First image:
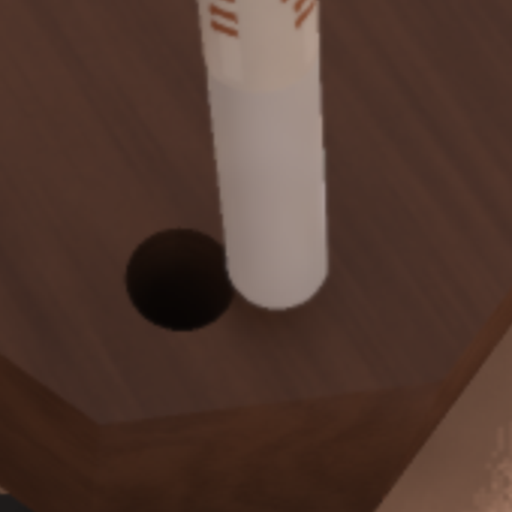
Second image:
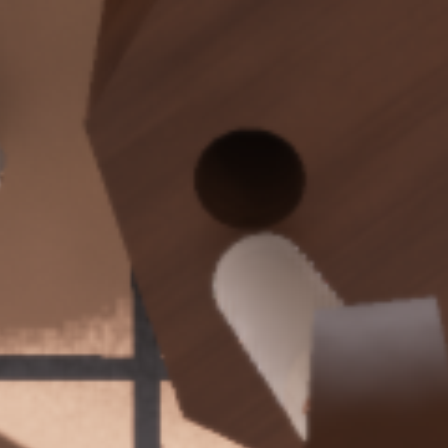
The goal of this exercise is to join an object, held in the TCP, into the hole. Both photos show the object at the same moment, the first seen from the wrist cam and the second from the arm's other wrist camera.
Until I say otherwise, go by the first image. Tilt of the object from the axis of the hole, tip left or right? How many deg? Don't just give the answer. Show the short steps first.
Tip at [278, 272]
30 mm back along its center line: [259, 23]
If it were straight, that would be at [323, 107]
The difference has a component of 79.8 px left
At about 14.14 px/mm, that's 79.8 / 14.14 = 5.6 mm
Its rear end leans asin(5.6 / 30) = 11° that way, so its tip points right
So: 11 degrees right
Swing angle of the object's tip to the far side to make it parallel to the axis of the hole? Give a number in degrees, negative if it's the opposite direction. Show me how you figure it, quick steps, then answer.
Tip at [278, 272]
30 mm back along its center line: [259, 23]
If it were straight, that would be at [323, 107]
The difference has a component of 77.3 px to the far side
At about 12.51 px/mm, that's 77.3 / 12.51 = 6.2 mm
Its rear end leans asin(6.2 / 30) = 12° that way, so its tip points to the near side
So: 12
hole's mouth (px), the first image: [181, 279]
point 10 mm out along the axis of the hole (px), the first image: [188, 231]
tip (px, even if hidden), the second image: [259, 278]
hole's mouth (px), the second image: [249, 179]
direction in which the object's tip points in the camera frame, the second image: [-0.23, -0.13, 0.96]
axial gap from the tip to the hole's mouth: 2.4 mm
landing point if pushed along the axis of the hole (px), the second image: [259, 264]
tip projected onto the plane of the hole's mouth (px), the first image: [275, 283]
